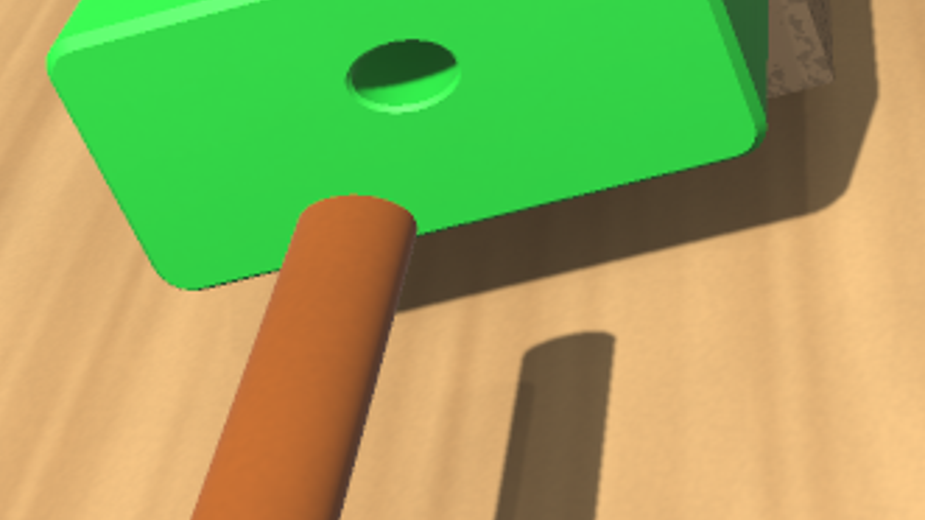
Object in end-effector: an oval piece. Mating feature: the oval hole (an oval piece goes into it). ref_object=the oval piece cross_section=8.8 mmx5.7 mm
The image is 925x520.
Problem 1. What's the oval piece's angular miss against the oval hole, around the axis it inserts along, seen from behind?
16 degrees clockwise
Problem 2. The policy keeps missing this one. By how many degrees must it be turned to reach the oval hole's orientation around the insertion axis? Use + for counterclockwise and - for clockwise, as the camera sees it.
16°
